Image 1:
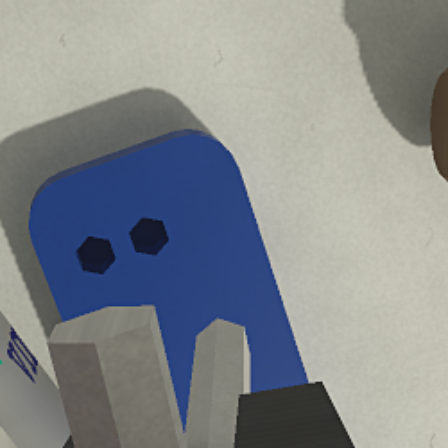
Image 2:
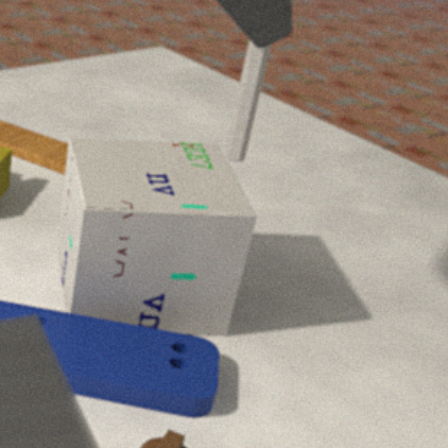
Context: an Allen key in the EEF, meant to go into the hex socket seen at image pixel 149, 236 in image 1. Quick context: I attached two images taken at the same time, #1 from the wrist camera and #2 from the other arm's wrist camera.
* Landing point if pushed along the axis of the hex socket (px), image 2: [184, 371]
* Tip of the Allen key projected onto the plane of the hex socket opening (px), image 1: [166, 214]
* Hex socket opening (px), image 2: [178, 363]
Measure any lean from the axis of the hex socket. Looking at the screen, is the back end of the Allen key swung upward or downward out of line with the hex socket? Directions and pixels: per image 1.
downward
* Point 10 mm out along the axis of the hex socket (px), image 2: [183, 338]
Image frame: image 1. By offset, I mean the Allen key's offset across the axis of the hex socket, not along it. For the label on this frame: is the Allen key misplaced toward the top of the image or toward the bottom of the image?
Top
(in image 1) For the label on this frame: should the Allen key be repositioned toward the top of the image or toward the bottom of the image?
Bottom
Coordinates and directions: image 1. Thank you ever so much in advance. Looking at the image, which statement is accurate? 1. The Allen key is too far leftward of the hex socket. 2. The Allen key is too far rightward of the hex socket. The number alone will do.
2
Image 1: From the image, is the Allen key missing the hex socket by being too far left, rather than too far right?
No
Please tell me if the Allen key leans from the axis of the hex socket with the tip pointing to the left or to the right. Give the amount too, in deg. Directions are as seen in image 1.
Right, 8°
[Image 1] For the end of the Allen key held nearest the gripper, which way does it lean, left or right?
left
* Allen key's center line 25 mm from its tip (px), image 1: [218, 436]
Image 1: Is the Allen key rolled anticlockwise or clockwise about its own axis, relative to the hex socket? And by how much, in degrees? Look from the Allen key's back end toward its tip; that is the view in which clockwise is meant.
Clockwise, 7°
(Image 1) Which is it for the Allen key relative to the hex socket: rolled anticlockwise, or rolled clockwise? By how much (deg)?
Clockwise, 7°
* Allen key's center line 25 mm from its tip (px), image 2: [254, 67]
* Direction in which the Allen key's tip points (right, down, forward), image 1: [0.03, -0.35, 0.94]
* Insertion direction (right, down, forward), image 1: [-0.10, -0.31, 0.95]
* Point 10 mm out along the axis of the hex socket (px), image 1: [153, 249]
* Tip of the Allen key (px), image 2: [233, 159]
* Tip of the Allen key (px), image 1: [223, 343]
